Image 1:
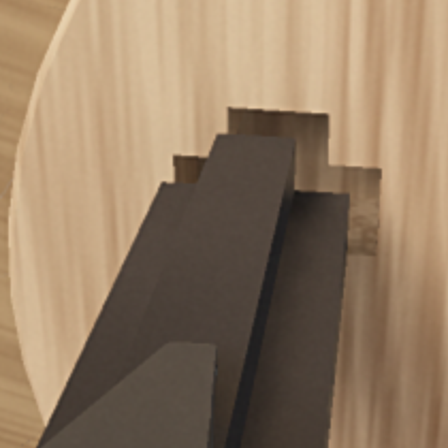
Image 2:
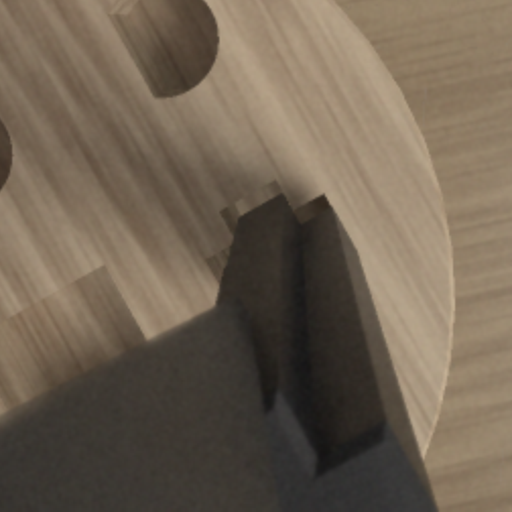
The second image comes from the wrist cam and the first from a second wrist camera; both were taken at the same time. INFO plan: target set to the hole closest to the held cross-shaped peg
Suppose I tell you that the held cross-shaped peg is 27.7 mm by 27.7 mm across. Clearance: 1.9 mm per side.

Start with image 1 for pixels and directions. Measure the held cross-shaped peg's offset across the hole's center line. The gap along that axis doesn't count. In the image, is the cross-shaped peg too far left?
Yes
